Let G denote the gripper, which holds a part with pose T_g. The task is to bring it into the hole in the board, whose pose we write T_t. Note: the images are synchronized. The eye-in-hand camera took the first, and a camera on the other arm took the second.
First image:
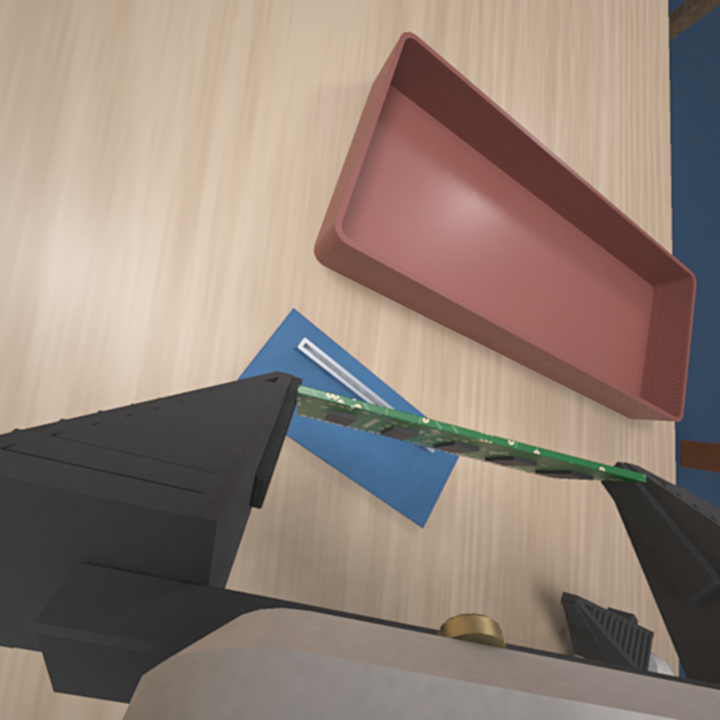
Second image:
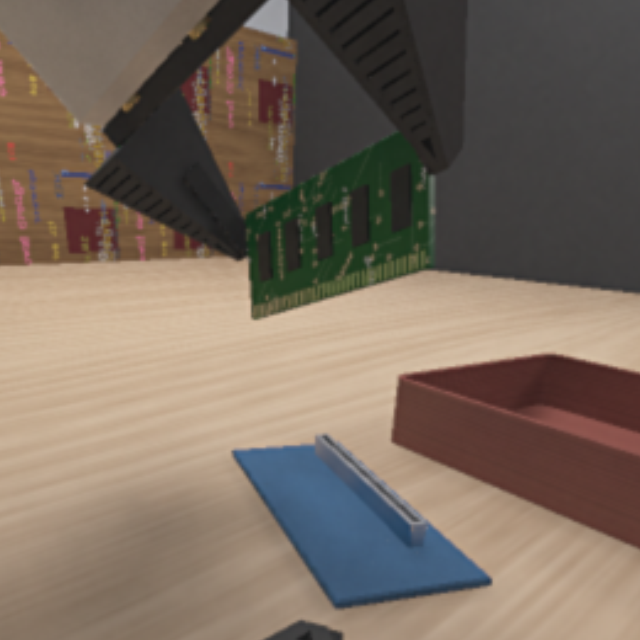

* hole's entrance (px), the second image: [363, 472]
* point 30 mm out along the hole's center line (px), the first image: [412, 400]
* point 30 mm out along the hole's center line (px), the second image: [372, 377]
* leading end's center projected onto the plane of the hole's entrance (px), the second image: [317, 474]
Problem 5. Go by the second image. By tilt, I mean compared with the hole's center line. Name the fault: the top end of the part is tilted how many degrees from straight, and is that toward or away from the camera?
17 degrees away from the camera
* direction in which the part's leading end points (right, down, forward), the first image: [-0.18, 0.27, 0.95]
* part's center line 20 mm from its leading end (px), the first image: [458, 440]
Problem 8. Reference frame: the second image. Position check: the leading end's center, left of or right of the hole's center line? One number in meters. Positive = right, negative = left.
-0.014
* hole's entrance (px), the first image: [373, 399]
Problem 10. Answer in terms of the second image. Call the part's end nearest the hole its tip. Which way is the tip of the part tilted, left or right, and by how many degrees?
Right, 7 degrees
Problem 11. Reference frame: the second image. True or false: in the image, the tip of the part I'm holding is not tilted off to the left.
True
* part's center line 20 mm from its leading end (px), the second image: [325, 219]
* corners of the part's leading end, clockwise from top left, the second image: [254, 319], [424, 268], [429, 269], [258, 319]
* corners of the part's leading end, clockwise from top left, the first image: [303, 410], [543, 470], [542, 476], [302, 416]
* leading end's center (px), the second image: [328, 298]
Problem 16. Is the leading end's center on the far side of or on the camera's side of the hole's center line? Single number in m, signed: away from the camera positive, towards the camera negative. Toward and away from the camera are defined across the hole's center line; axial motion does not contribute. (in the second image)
-0.005
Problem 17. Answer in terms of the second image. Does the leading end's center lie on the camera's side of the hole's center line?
yes
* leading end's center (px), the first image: [427, 444]
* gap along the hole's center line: 0.052 m
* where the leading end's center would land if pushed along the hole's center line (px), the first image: [352, 428]
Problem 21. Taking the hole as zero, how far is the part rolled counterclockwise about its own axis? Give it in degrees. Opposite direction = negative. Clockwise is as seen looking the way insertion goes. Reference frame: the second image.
+19
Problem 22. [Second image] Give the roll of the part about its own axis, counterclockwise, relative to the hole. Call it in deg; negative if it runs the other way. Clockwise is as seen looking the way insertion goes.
+19
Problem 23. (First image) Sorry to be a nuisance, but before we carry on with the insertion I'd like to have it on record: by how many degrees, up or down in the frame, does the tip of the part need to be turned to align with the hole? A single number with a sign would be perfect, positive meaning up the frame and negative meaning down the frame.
+9°
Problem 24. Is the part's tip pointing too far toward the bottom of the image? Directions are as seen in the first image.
Yes
